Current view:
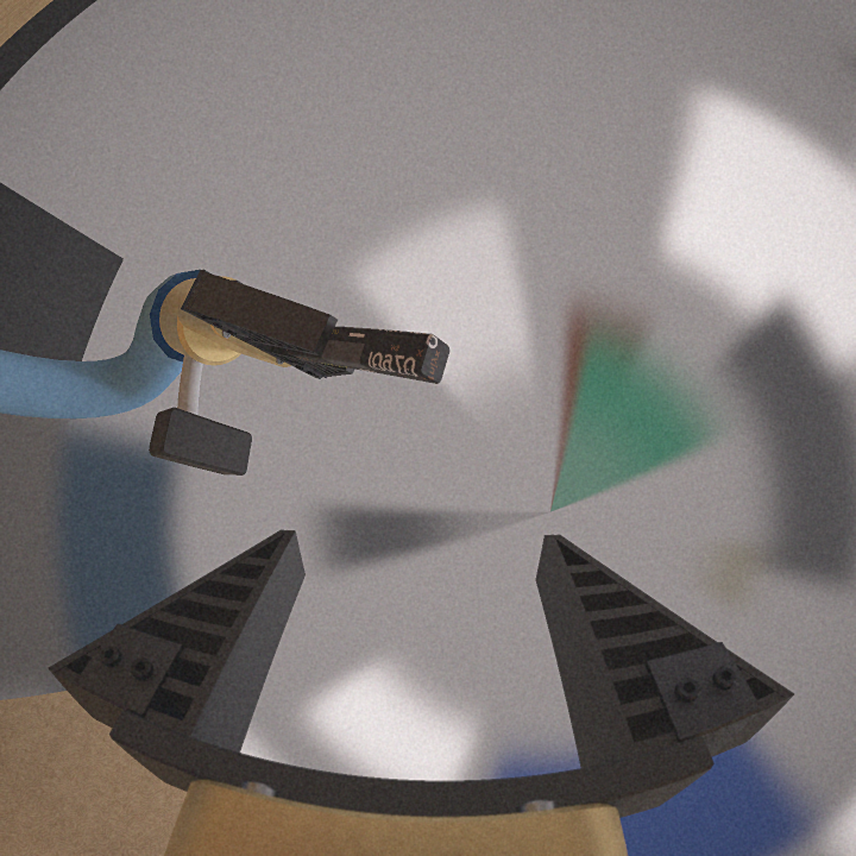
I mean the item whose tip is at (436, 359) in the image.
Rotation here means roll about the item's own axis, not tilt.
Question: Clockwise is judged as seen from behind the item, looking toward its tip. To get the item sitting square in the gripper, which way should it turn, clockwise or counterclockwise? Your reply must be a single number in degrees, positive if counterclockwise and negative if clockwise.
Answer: +5

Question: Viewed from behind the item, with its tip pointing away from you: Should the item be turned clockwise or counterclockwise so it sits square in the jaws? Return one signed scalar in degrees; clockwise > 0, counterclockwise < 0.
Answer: -5

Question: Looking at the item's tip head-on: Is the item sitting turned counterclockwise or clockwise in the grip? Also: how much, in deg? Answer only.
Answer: 5° counterclockwise

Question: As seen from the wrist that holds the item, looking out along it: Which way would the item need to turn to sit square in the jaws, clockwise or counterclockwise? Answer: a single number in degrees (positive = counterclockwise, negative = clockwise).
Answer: +5
